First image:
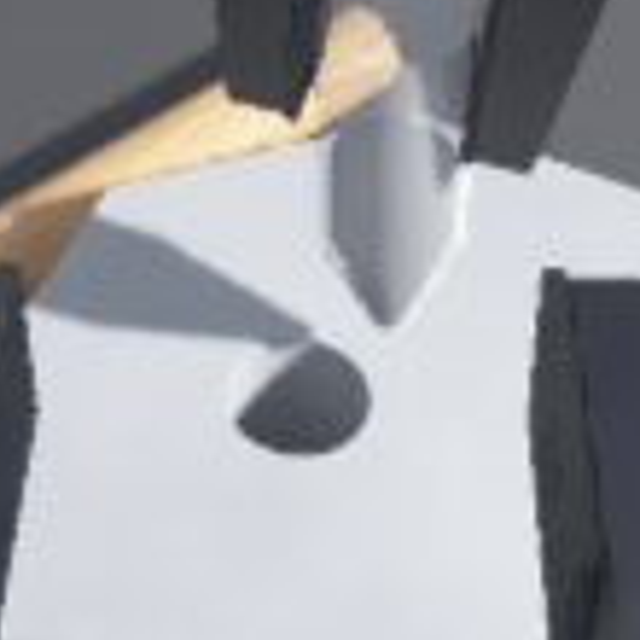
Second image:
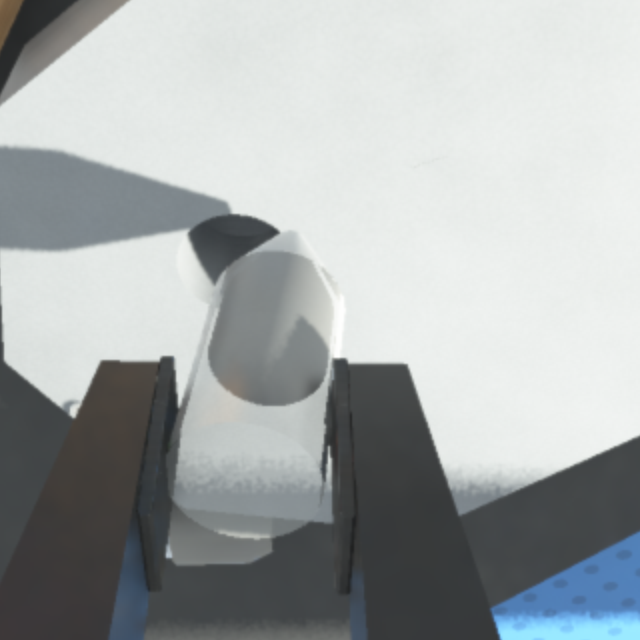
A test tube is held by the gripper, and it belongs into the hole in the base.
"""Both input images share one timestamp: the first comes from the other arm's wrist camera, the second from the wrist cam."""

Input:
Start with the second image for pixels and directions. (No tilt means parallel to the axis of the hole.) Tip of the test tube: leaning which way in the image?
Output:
Right
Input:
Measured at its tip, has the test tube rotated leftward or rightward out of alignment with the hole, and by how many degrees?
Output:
Rightward, 6°
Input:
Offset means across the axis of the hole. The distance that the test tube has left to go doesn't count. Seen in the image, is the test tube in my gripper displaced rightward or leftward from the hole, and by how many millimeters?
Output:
Rightward, 9 mm
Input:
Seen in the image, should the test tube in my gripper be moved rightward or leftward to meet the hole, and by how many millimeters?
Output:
Leftward, 9 mm
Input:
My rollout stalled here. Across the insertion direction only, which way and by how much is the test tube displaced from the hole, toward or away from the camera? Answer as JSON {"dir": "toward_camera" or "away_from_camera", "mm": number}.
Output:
{"dir": "toward_camera", "mm": 11}
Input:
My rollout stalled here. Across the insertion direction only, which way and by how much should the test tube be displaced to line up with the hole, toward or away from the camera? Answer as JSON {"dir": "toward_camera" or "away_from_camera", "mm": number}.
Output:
{"dir": "away_from_camera", "mm": 11}
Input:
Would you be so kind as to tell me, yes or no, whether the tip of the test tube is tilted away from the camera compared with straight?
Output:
Yes
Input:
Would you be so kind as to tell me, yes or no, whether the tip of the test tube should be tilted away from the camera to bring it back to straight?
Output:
No
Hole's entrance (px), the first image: (297, 396)
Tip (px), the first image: (388, 320)
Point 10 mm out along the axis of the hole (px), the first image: (303, 352)
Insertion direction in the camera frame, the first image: [-0.07, 0.67, 0.74]
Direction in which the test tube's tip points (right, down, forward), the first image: [0.02, 0.71, 0.70]
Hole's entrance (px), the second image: (236, 264)
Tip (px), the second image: (291, 243)
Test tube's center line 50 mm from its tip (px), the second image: (247, 458)
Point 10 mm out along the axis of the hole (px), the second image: (233, 299)
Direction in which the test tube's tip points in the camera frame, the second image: [0.13, -0.61, 0.78]
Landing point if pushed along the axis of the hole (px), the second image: (291, 214)
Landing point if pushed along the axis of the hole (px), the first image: (381, 358)
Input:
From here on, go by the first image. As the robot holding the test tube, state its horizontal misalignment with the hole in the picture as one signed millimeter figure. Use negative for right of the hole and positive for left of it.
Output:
-11 mm
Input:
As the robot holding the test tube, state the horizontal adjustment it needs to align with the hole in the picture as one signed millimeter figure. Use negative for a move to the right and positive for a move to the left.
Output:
+11 mm
